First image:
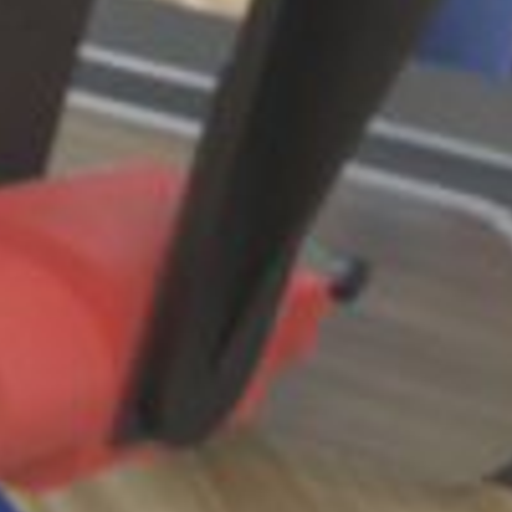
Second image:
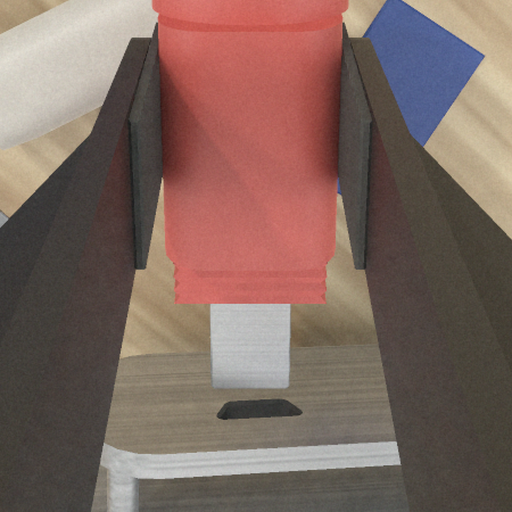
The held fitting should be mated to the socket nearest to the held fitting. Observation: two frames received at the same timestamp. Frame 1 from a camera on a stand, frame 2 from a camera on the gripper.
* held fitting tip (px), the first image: (301, 257)
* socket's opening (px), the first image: (315, 271)
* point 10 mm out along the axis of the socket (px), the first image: (267, 293)
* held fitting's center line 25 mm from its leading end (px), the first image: (187, 290)
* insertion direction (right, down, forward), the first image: [0.66, -0.31, 0.68]
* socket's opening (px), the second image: (258, 408)
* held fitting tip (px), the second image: (250, 381)
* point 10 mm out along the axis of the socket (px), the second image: (260, 352)
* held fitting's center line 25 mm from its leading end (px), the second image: (250, 241)
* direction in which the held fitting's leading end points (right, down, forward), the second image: [0.00, 0.93, 0.36]
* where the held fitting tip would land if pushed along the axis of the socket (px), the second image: (249, 422)
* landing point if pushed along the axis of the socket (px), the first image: (336, 242)

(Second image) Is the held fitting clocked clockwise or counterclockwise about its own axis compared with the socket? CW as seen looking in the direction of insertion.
clockwise

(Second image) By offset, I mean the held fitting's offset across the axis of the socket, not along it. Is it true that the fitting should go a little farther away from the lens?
Yes

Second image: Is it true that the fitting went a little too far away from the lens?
No

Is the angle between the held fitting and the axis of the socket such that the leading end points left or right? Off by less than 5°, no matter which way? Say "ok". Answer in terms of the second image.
ok

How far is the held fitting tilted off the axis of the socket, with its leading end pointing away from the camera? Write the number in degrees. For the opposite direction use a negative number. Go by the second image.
7

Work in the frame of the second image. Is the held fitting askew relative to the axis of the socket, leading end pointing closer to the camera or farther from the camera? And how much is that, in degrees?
7° farther
